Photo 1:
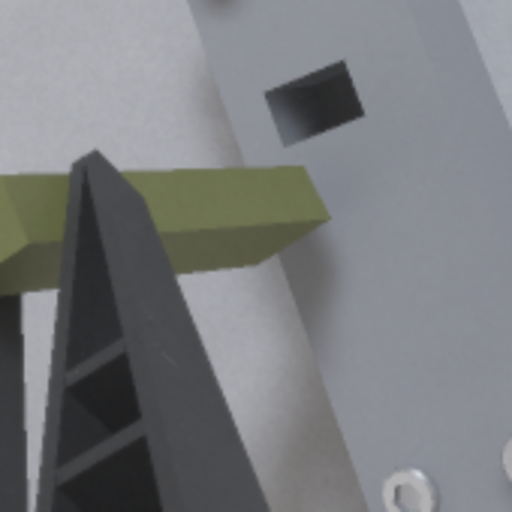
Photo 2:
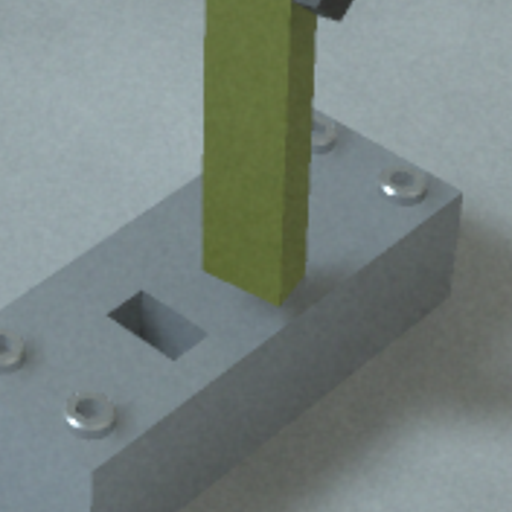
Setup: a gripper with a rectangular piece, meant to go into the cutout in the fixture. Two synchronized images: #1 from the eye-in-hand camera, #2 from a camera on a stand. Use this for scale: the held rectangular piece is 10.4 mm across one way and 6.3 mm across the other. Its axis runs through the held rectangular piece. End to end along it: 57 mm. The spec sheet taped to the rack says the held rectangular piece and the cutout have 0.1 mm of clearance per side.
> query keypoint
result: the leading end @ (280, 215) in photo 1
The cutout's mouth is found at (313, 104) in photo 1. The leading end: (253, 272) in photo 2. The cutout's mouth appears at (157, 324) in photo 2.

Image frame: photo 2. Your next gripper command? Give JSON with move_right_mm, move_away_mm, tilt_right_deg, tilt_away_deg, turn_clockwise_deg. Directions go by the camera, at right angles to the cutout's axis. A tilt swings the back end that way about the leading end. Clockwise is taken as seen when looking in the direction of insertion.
{"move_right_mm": -10.8, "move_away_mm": -4.4, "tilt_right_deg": 2, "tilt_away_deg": 5, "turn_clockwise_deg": 10}

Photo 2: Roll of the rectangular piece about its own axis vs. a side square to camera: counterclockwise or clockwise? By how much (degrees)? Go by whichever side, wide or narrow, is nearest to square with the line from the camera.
28° clockwise

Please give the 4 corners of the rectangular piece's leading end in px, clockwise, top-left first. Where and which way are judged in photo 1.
(231, 212), (304, 165), (331, 218), (256, 265)

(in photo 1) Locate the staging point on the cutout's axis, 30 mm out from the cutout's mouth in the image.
(193, 125)

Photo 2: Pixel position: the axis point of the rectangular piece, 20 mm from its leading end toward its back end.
(256, 148)

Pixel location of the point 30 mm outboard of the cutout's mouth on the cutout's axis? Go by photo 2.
(168, 123)

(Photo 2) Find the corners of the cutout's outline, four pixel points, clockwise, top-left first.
(105, 315), (142, 289), (210, 334), (173, 361)

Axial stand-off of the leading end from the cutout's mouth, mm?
5.7 mm

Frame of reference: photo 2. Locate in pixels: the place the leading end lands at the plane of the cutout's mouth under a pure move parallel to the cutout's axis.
(250, 309)

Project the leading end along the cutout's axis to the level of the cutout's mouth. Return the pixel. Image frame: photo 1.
(301, 209)

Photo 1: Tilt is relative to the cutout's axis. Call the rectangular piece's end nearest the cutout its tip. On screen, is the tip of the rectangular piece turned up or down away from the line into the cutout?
down

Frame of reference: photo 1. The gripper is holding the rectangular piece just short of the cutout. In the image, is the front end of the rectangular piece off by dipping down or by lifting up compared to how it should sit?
down
